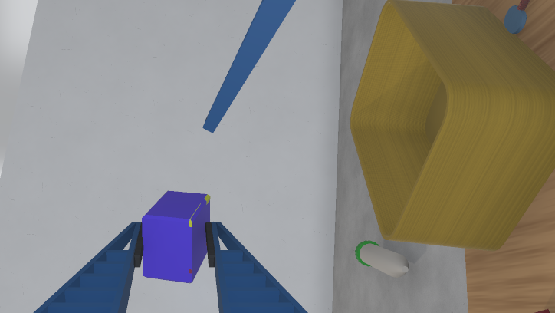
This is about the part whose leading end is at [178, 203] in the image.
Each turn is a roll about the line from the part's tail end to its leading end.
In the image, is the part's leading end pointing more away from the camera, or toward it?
Toward
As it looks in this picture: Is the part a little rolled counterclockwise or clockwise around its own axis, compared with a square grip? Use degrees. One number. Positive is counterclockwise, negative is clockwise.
-15
